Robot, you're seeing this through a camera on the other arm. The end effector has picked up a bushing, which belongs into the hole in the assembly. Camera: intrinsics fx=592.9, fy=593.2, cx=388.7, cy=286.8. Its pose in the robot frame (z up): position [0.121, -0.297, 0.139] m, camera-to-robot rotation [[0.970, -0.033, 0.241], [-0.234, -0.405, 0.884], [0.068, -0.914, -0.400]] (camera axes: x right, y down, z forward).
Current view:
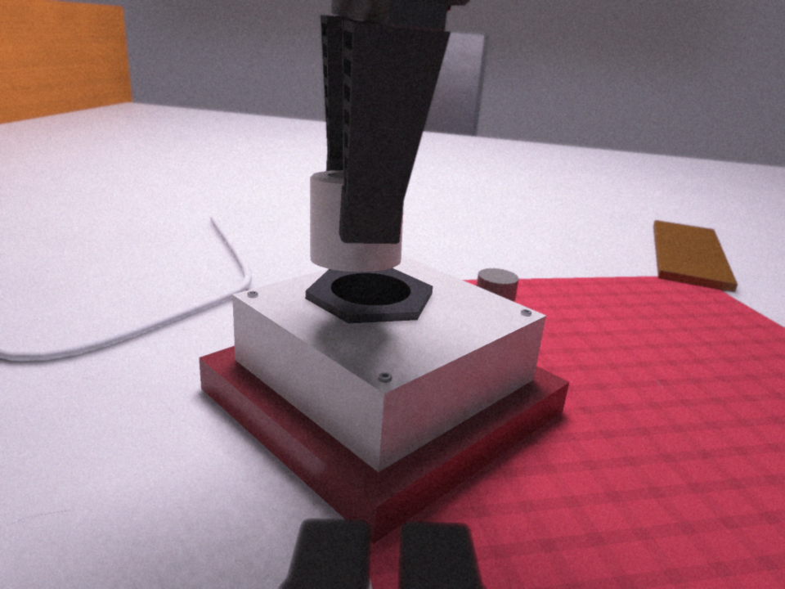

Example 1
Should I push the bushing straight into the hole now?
Not yet. Tilt the bushing's upper end 6.3° toward the camera, pivoting on its bottom. Move the bushing 6.0 mm right and 22.4 mm away from the camera. Then push it straight in.
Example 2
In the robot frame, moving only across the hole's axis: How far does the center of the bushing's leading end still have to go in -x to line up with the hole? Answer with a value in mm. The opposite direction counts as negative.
-10.7
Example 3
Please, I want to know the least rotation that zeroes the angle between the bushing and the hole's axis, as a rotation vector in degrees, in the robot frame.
[6, 0, 0]
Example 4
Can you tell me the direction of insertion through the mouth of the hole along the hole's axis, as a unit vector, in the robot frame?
[0.00, 0.00, -1.00]
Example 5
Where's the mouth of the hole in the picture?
(370, 288)
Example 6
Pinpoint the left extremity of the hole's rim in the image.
(330, 286)
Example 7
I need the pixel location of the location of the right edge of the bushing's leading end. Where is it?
(401, 260)
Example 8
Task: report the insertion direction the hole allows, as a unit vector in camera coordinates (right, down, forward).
[-0.07, 0.91, 0.40]
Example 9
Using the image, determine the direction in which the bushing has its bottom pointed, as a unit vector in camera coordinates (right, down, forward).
[-0.04, 0.95, 0.30]
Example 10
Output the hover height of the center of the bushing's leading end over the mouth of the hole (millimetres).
20.3 mm
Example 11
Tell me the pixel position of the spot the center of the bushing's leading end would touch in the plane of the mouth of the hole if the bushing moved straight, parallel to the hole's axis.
(353, 312)
